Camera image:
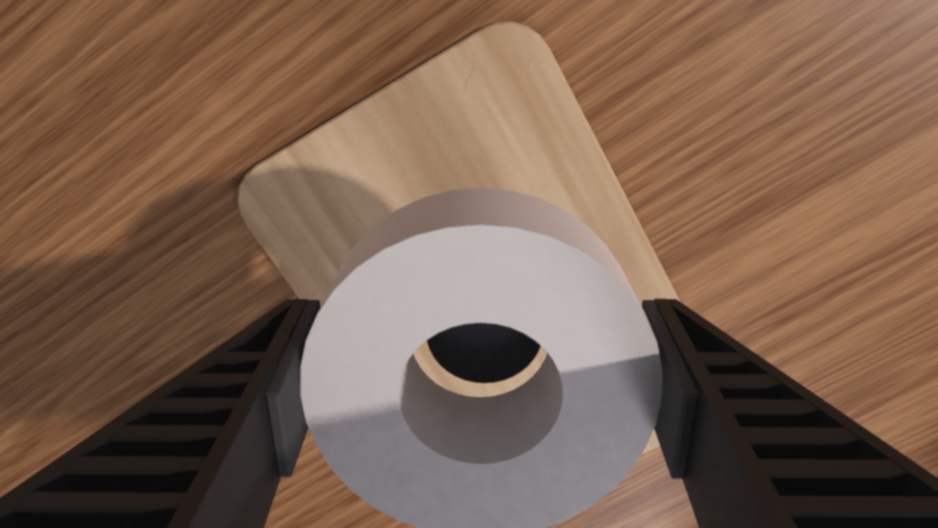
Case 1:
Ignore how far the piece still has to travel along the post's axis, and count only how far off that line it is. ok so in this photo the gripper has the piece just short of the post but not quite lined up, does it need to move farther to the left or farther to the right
farther to the right
